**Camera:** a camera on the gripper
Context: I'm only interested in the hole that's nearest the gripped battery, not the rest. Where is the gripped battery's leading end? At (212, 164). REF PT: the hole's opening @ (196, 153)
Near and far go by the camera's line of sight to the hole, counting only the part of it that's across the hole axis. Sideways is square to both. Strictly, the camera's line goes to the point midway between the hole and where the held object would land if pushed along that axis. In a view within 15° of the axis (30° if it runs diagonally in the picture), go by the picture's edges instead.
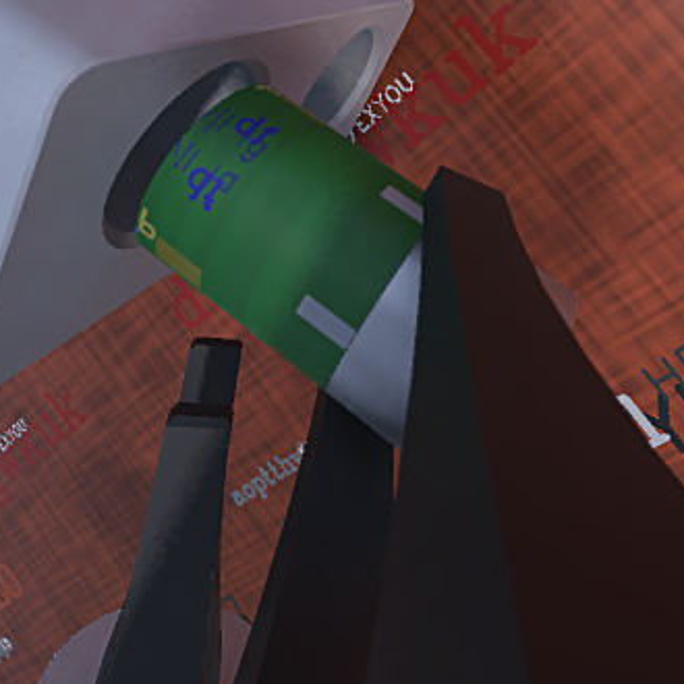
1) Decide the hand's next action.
It's lined up and straight, so guide it straight in.
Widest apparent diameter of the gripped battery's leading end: 204 px
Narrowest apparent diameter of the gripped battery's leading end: 75 px
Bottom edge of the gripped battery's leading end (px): (145, 247)
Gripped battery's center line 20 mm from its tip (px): (304, 232)
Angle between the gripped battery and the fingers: 67.4°
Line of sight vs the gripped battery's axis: 68.0°
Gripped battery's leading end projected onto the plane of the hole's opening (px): (196, 153)
